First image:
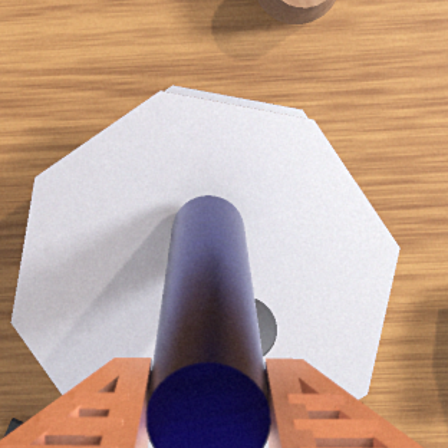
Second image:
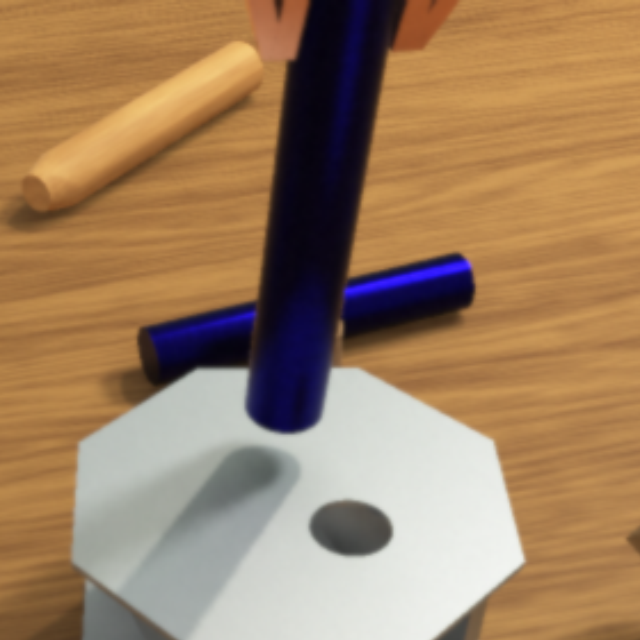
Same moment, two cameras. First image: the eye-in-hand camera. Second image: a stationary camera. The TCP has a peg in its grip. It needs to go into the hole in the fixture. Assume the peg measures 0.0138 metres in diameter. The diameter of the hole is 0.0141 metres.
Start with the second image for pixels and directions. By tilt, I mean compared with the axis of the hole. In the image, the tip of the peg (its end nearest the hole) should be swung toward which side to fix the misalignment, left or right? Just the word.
right

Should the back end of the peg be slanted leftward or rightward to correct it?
It should be slanted leftward.

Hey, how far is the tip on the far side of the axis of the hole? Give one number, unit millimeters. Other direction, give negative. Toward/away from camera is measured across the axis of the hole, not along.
+19

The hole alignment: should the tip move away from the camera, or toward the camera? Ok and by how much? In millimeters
toward, 19 mm

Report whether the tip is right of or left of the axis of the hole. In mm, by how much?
left, 13 mm

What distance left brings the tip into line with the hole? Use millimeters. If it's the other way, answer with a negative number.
-13

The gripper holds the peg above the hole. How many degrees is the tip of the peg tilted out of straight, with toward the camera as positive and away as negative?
-4°

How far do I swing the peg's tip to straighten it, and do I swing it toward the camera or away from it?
4°, toward the camera
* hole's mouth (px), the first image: [242, 329]
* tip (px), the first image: [208, 230]
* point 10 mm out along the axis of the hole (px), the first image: [242, 344]
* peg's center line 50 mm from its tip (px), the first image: [208, 323]
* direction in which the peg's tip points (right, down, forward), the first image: [0.03, -0.21, 0.98]
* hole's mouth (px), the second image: [351, 527]
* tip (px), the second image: [283, 406]
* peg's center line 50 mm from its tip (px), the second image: [321, 158]
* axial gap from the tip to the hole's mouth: 10 mm
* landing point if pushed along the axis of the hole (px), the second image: [280, 449]
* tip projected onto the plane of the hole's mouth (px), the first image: [209, 222]

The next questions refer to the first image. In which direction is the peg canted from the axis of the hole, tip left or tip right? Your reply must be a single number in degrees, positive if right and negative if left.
-2

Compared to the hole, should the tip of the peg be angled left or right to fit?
Right.
